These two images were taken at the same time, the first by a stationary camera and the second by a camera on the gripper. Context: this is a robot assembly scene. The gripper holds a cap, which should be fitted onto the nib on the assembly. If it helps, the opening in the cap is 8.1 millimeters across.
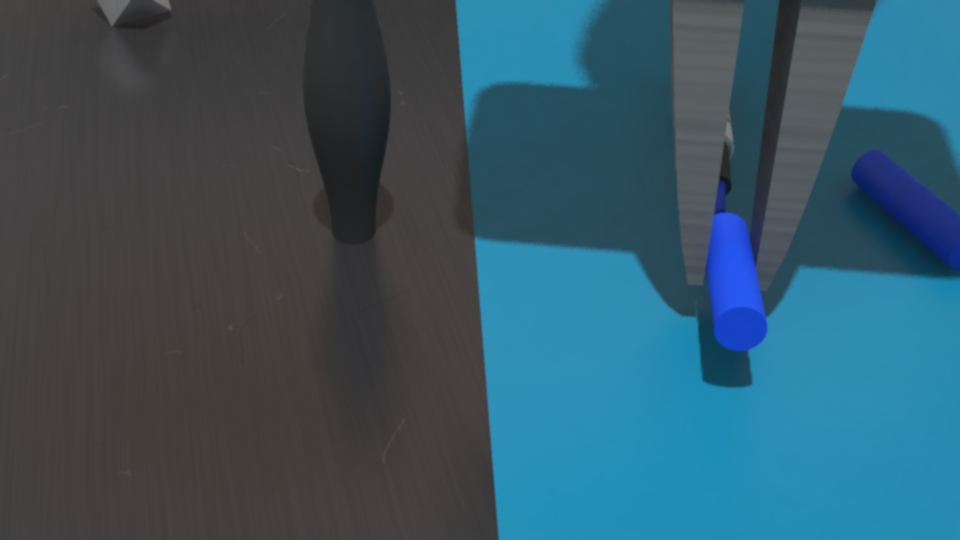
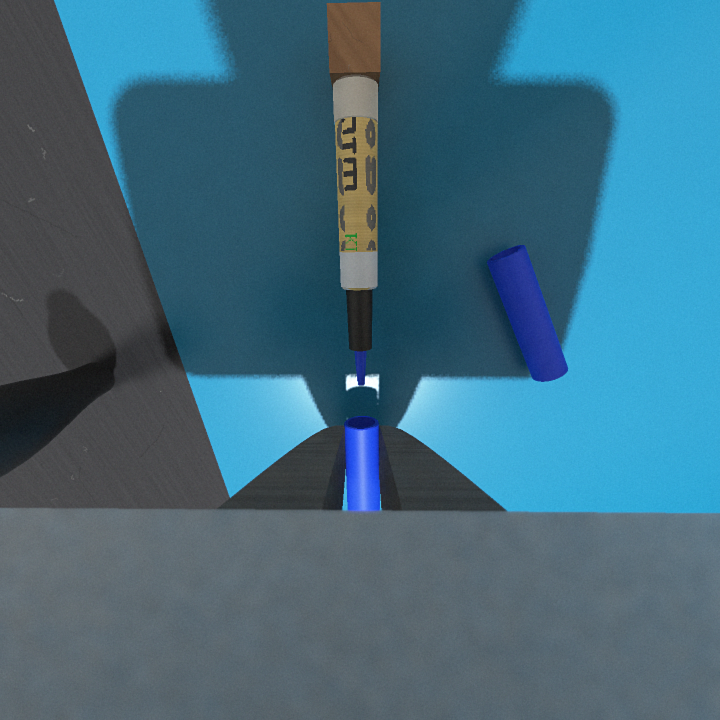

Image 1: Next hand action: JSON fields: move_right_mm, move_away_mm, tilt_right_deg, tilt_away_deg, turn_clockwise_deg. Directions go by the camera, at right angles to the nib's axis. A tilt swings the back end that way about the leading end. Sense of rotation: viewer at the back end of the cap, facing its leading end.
{"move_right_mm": -0.4, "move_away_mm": 2.1, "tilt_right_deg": -2, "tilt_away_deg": 6, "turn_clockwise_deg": 0}
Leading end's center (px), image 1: (724, 232)
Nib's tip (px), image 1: (720, 212)
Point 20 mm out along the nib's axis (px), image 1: (725, 263)
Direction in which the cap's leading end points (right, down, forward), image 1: [0.09, -0.51, 0.86]
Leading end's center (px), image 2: (361, 422)
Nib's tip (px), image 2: (361, 384)
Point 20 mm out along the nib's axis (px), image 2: (362, 443)
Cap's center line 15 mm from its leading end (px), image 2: (362, 467)
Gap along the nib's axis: 11.3 mm
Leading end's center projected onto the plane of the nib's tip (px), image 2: (360, 387)
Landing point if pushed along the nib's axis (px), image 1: (721, 204)
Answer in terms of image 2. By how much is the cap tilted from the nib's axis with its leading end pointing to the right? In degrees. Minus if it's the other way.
0
